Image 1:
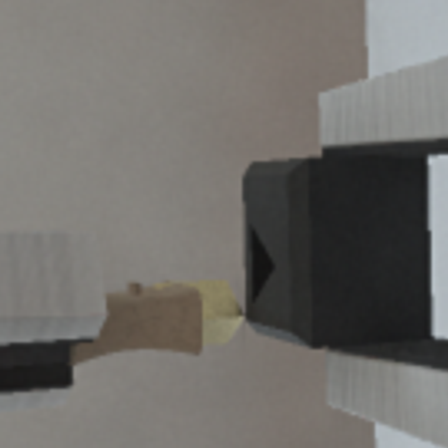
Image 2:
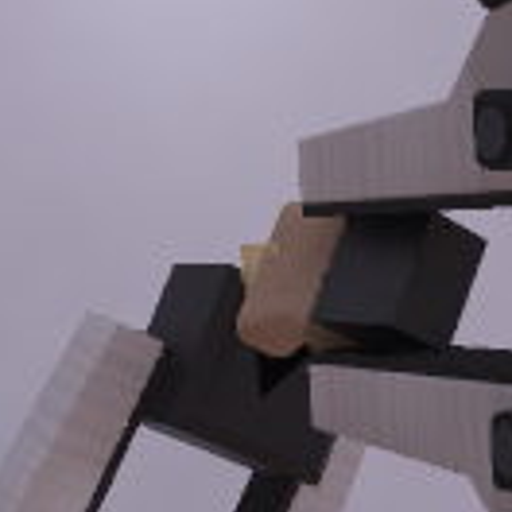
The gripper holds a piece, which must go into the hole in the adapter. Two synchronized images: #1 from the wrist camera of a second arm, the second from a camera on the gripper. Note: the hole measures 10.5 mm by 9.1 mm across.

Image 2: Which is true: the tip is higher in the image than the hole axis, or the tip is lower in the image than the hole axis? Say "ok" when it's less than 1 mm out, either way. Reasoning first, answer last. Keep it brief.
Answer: Tip at [260, 278], hole at [278, 353]
Gap along the axis ≈ 1.3 mm
Pushed straight in, it lands at [255, 278]
Its miss has a component of 73.4 px up in the image
Scale that way ≈ 8.27 px/mm
Offset = 73.4 / 8.27 = 8.9 mm
Answer: Higher

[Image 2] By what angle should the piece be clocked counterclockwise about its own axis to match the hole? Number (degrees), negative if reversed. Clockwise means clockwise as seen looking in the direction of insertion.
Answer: +1

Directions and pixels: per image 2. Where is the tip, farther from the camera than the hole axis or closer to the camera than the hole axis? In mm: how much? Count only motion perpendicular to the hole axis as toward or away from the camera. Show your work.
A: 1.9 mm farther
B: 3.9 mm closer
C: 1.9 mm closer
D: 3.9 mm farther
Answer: Image 2: tip at [260, 278], hole at [278, 353]
Image 1: tip at [233, 313], hole at [259, 264]
Let g be the gap along the axis, d the offset away from image 2's camera, and s the offset downward in image 2
s ≈ -8.9 mm
In image 2 it looks -3.1 mm out along the axis: 0.49 g + 0.87 d + 0.04 s = -3.1
In image 1 it looks 3.7 mm out along the axis: 0.95 g + 0.09 d - 0.31 s = 3.7
Solving: g = 1.4 mm, d = -3.9 mm
Answer: B

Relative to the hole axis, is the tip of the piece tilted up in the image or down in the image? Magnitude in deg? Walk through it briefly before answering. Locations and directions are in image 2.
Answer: Tip at [260, 278]
30 mm back along its center line: [399, 281]
If it were straight, that would be at [399, 280]
The difference has a component of 0.2 px down in the image
At about 9.66 px/mm, that's 0.2 / 9.66 = 0.0 mm
Its tail end leans asin(0.0 / 30) = 0° that way
Answer: 0°

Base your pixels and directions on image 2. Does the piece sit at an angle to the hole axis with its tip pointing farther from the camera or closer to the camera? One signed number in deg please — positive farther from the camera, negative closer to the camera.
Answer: 0
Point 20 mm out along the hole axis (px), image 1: [98, 272]
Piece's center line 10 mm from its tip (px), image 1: [157, 318]
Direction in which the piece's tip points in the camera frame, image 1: [0.90, -0.02, 0.44]
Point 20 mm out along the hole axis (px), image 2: [366, 362]
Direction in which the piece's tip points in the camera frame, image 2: [-0.57, 0.04, 0.82]
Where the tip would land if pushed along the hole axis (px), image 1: [242, 312]

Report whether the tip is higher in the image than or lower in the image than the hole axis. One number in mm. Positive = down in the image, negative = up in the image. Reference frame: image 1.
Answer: +6.0

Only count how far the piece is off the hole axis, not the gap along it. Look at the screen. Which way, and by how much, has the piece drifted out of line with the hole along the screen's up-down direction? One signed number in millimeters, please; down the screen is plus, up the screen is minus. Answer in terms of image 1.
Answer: +6.0 mm
